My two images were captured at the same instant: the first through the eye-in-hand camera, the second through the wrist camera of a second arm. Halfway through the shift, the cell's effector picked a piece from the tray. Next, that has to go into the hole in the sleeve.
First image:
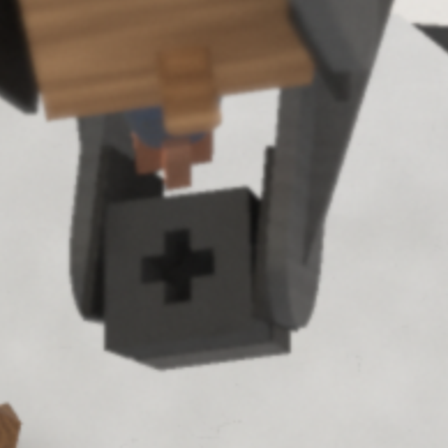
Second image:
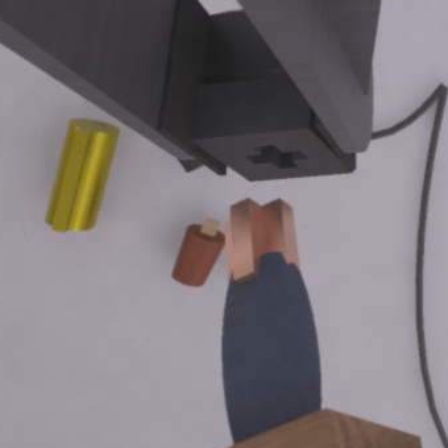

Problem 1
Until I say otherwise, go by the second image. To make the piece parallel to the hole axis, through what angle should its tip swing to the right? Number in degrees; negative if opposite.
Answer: 10

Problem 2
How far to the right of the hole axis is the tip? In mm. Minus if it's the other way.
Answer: -1.6

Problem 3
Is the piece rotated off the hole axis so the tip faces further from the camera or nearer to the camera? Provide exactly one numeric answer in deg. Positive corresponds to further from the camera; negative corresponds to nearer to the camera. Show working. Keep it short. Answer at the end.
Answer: If it were straight, the piece would be seen about 73° from end-on
It's seen about 57° from end-on
Its back end leans 73 - 57 = 16° nearer to the camera, so its tip points further from the camera
Final answer: 16

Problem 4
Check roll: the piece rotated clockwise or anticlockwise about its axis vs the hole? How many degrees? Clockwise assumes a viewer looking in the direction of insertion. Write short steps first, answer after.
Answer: Across its tip, its midline runs from [232, 225] to [285, 201]
Matched to the hole, that would run from [230, 223] to [287, 203]
So it's rolled about 9° anticlockwise
Final answer: 9 degrees anticlockwise

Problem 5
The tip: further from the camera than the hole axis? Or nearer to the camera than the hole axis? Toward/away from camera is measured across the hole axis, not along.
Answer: Nearer

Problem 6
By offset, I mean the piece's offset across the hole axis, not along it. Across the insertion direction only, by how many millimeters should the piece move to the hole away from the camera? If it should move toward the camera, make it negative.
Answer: +10.9 mm
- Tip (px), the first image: [174, 158]
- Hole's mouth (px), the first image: [177, 265]
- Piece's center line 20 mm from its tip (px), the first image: [170, 74]
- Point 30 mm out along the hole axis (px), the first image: [92, 210]
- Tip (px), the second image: [258, 213]
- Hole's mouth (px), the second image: [276, 157]
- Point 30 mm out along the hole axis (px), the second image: [255, 351]
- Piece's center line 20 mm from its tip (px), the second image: [270, 351]
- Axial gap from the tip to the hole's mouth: 12.9 mm
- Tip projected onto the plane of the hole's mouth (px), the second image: [268, 129]
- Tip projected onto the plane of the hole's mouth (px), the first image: [203, 185]
